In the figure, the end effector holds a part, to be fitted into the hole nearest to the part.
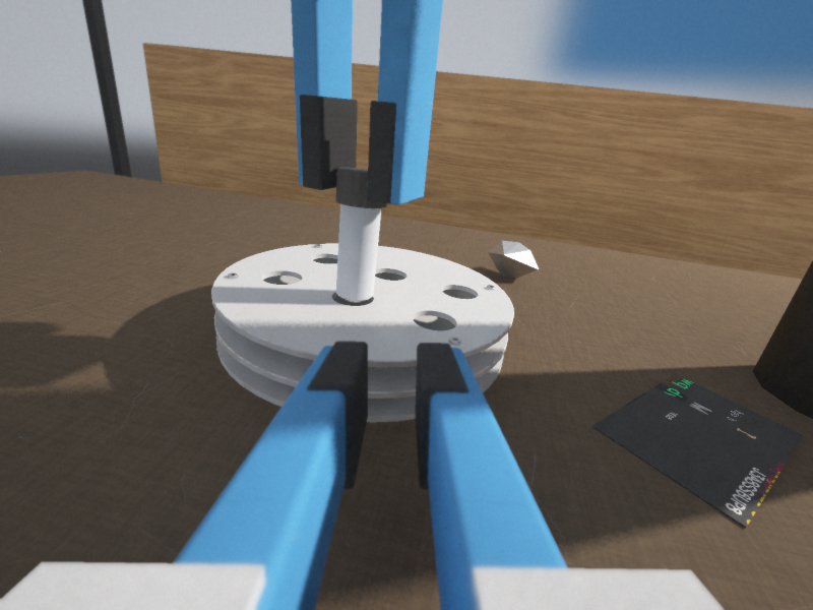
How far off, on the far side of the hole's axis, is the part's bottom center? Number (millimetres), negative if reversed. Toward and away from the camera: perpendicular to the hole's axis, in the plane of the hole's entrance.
-0.5
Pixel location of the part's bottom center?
[354, 294]
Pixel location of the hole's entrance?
[353, 297]
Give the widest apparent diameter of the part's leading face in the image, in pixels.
33 px
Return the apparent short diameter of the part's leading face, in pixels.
12 px
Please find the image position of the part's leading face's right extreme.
[371, 295]
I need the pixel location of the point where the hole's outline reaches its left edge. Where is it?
[331, 296]
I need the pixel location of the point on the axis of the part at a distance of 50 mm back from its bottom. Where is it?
[362, 189]
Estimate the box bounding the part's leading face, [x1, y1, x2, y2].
[337, 288, 371, 301]
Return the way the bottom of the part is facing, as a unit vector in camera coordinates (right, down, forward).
[-0.12, 0.92, 0.38]
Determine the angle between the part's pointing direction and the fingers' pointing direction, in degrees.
5 degrees
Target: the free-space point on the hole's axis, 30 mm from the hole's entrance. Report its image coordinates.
[356, 238]
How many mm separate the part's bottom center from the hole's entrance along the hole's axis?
1.8 mm
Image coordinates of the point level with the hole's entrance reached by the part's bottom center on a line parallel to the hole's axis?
[354, 297]
